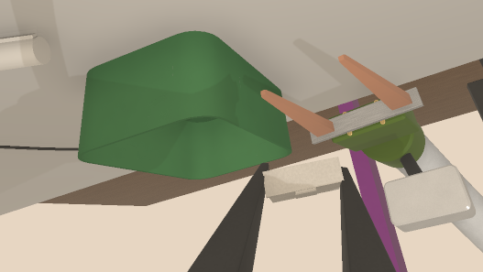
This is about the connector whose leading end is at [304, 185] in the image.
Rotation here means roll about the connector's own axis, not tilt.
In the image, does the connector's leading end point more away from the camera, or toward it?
Away
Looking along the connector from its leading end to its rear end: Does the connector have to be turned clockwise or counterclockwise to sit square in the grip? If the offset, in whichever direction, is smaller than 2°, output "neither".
Counterclockwise
